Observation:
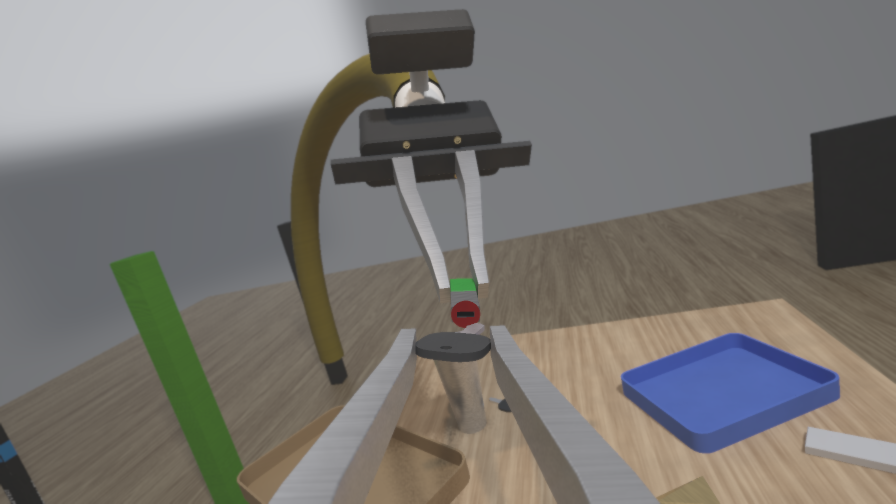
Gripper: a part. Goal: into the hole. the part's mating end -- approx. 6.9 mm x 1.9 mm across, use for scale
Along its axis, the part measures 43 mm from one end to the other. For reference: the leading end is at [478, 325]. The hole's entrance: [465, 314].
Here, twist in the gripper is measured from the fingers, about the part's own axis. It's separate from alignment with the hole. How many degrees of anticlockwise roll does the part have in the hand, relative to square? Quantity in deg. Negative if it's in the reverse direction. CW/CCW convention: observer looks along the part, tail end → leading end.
-2

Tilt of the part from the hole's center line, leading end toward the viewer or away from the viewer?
away

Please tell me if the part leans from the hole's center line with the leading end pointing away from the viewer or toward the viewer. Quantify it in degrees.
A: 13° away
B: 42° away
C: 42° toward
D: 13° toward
A

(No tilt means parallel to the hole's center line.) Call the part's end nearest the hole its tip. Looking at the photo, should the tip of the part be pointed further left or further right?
It should be pointed further left.
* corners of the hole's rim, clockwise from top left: [456, 311], [474, 311], [474, 317], [456, 317]
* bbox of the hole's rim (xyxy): [456, 311, 474, 317]
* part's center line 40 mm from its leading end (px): [444, 353]
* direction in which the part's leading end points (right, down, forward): [0.34, -0.08, 0.94]
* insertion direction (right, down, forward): [-0.01, -0.25, 0.97]
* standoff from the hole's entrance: 12.0 mm
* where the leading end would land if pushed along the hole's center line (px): [476, 314]
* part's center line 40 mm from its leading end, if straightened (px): [487, 376]
